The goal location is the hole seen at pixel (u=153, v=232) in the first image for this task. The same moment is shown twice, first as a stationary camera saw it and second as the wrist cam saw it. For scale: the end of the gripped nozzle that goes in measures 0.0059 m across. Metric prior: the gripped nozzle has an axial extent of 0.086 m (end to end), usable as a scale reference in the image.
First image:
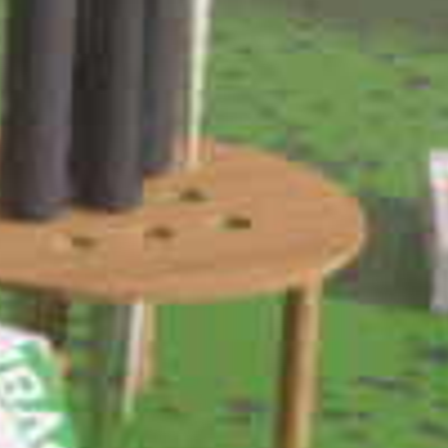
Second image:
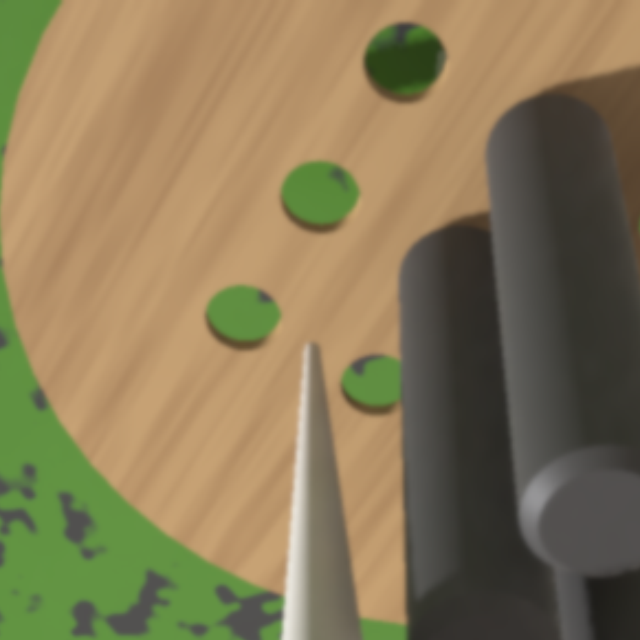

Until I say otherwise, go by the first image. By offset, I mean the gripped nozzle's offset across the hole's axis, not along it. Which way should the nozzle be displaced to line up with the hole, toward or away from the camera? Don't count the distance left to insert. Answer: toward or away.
toward
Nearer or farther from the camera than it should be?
farther
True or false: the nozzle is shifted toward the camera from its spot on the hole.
False
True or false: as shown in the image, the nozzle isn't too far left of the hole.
True
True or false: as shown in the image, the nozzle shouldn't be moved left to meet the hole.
False
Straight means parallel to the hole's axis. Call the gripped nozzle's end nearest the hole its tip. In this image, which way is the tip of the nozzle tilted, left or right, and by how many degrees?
Right, 2.3 degrees
